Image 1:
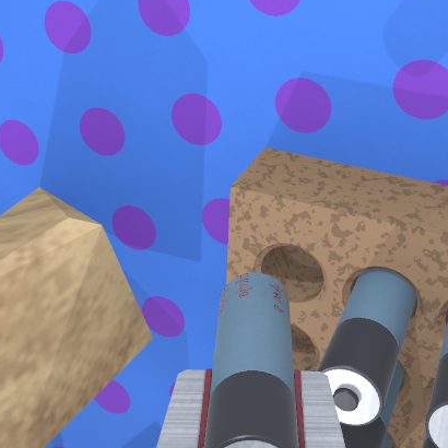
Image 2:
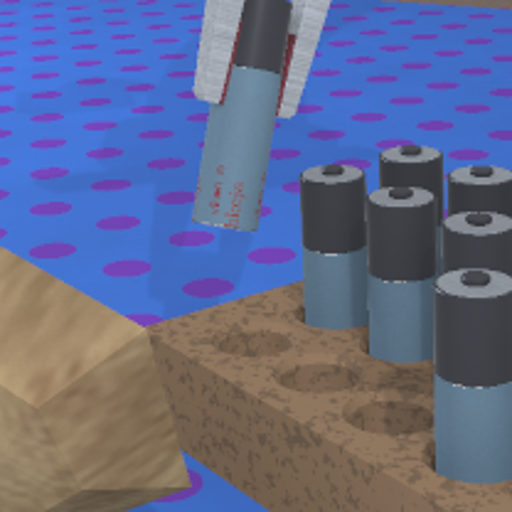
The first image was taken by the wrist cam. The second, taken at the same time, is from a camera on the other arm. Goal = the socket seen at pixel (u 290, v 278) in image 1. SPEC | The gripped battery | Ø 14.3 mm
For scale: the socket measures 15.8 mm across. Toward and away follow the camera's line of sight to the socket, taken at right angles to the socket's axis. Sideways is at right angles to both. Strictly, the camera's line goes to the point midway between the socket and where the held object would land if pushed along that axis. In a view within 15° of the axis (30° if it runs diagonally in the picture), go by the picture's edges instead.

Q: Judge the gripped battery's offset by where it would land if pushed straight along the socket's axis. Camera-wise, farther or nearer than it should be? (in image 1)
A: Nearer
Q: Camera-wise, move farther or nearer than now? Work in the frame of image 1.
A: Farther
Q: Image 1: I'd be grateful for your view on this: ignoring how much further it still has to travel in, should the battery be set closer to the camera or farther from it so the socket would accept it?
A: farther
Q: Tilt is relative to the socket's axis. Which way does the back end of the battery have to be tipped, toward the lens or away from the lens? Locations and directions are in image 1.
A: Away from the lens
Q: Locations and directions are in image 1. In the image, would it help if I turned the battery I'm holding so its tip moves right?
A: Yes
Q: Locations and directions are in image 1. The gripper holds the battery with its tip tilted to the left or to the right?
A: The tip is tilted to the left.
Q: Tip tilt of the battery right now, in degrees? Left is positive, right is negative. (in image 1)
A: +15°
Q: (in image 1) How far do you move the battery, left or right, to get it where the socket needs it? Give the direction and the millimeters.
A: 3.8 mm right
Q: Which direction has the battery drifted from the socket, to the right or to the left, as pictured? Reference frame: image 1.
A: It has drifted to the left.
